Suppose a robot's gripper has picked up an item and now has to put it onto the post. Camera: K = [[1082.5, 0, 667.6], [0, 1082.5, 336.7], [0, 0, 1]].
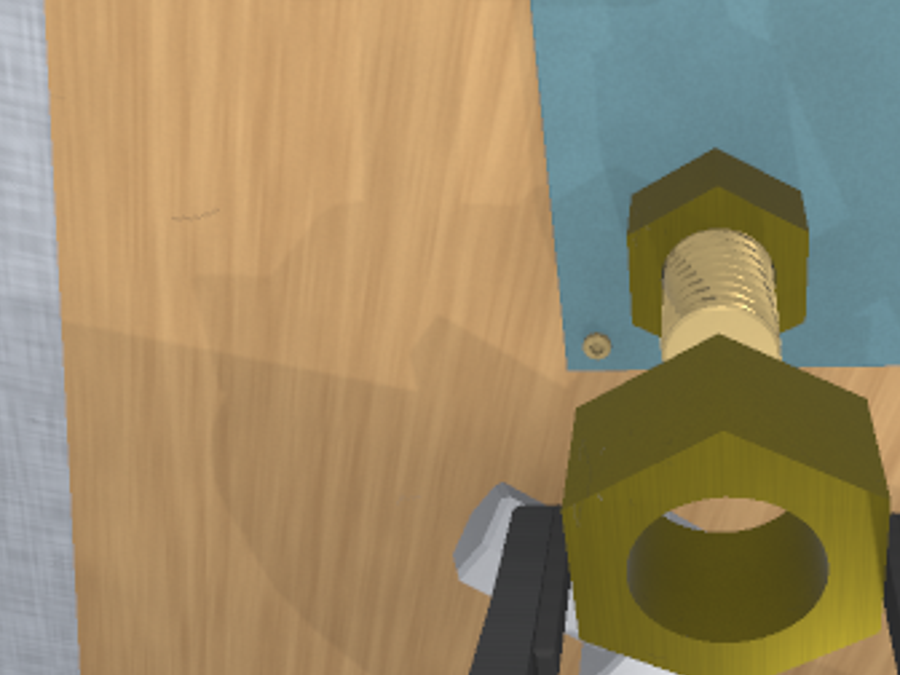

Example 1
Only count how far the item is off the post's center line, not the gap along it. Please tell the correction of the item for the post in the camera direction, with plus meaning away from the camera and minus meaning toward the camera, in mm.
+14.1 mm
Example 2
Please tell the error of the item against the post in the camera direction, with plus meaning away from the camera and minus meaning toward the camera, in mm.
-14.1 mm
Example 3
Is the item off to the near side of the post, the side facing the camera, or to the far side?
near
